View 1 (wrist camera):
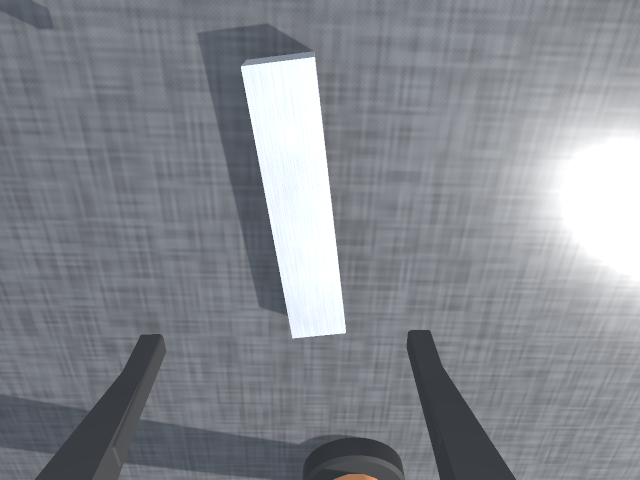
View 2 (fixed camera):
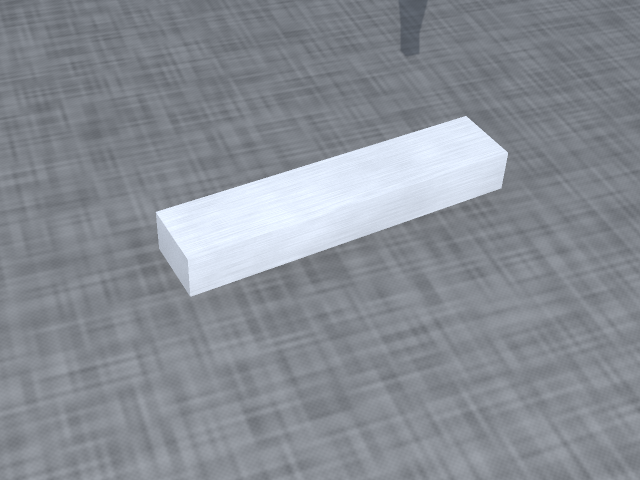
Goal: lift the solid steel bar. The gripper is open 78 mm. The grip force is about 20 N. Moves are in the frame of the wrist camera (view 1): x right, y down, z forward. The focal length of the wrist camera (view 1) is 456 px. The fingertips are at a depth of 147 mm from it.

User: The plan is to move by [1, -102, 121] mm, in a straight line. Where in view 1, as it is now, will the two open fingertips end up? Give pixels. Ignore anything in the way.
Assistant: [236, 122] and [369, 120]

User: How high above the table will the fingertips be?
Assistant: -10 mm

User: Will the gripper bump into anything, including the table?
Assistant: Yes.

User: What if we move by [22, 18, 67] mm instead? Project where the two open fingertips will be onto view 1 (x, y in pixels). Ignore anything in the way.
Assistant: [259, 348] and [425, 346]

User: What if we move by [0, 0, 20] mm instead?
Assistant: [183, 330] and [396, 327]
